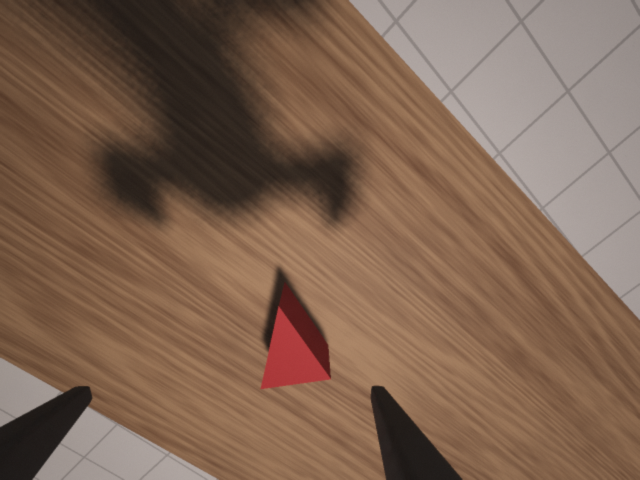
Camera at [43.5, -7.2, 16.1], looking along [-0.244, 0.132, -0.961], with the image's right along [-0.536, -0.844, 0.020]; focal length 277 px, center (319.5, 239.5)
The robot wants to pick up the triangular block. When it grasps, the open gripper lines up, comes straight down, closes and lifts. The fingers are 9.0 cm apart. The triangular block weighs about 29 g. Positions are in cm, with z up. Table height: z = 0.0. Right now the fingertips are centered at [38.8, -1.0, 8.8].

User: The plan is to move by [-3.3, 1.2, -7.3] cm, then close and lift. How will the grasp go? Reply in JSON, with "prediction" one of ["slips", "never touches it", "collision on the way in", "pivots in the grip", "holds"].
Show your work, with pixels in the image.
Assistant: Open fingertips: [210, 341] and [357, 341]
Their height above the table: 1.5 cm
Way in: clear.
The fingers overlap it by 1.6 cm from their tips.
Width at the pads: 3.0 cm
Once gripped, the pads press on it about 20° from head-on.
Weight: about 29 g
Center of mass: [292, 342], 0.1 cm horizontally from the middle of where it's gripped
The pads can hold that.
Answer: {"prediction": "holds"}

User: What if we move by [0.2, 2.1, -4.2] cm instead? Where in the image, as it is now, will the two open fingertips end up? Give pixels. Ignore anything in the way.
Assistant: [124, 336] and [314, 337]

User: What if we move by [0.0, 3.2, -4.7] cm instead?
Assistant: [117, 345] and [297, 345]
